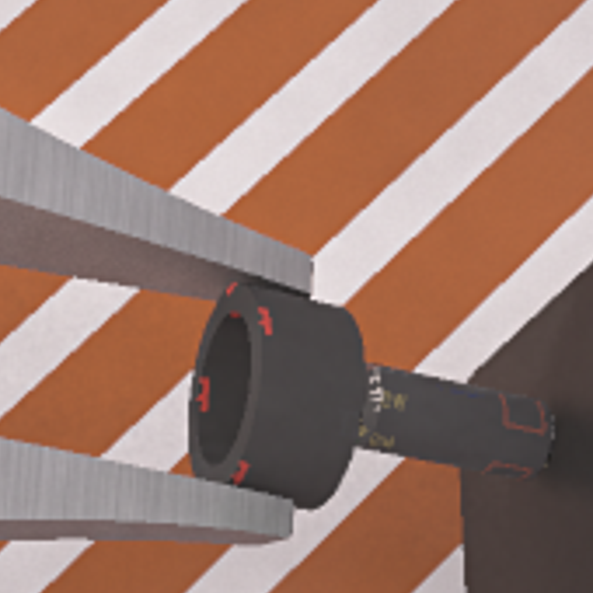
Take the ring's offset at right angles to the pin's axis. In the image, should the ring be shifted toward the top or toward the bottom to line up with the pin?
Toward the top
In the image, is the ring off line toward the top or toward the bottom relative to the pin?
Toward the bottom
